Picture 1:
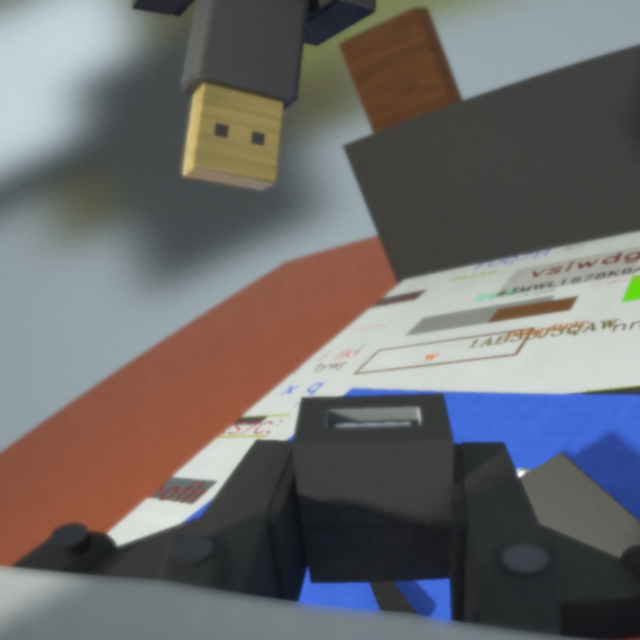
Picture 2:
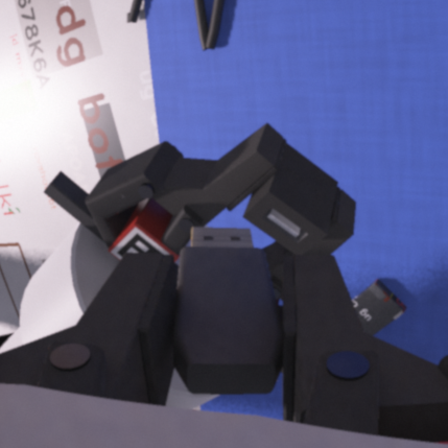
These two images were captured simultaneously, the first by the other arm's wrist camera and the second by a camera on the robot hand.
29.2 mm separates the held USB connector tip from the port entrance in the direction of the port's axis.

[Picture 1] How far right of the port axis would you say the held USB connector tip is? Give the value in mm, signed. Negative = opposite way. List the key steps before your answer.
Leading end at (229, 179), port at (372, 417)
Gap along the axis ≈ 29.2 mm
Pushed straight in, it lands at (248, 380)
Its miss has a component of 120.5 px left
Scale that way ≈ 7.27 px/mm
Offset = 120.5 / 7.27 = 16.6 mm
=> -16.6

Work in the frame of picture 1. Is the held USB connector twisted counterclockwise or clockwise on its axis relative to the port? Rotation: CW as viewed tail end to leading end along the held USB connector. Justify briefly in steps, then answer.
Across its leading end, its midline runs from (186, 172) to (269, 187)
Matched to the port, that would run from (186, 179) to (273, 180)
So it's rolled about 34° counterclockwise
=> counterclockwise

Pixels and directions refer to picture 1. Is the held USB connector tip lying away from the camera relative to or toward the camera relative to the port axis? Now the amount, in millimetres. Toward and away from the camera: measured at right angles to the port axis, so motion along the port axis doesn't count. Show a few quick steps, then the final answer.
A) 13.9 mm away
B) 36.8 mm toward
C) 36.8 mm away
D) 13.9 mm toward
Picture 1: leading end at (229, 179), port at (372, 417)
Picture 2: leading end at (220, 237), port at (284, 225)
Let g be the gap along the axis, d the offset away from picture 1's camera, and s the offset to the right in picture 1
s ≈ -16.6 mm
In picture 1 it looks 31.1 mm out along the axis: 0.87 g + 0.49 d + 0.06 s = 31.1
In picture 2 it looks 6.0 mm out along the axis: 0.67 g - 0.71 d + 0.22 s = 6.0
Solving: g = 29.1 mm, d = 13.9 mm
=> A

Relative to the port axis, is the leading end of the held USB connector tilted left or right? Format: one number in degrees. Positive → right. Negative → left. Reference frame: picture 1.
-7

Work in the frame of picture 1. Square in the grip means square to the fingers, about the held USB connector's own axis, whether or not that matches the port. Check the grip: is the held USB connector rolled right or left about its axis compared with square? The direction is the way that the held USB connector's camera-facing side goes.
left

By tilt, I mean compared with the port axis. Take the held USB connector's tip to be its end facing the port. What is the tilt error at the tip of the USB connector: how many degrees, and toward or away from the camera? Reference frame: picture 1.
25° toward the camera

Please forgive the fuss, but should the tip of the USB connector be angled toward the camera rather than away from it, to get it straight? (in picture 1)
No
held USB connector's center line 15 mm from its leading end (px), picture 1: (241, 77)
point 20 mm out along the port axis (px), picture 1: (367, 266)
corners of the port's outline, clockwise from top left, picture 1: (326, 409), (418, 406), (421, 424), (323, 427)
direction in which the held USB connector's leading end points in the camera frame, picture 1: [-0.03, 1.00, -0.07]
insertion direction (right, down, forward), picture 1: [-0.01, 0.93, 0.36]
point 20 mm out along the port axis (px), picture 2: (268, 279)
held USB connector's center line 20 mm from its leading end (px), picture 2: (223, 283)
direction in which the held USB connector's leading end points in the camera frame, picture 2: [-0.12, -0.29, 0.95]
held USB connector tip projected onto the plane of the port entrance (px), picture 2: (254, 159)
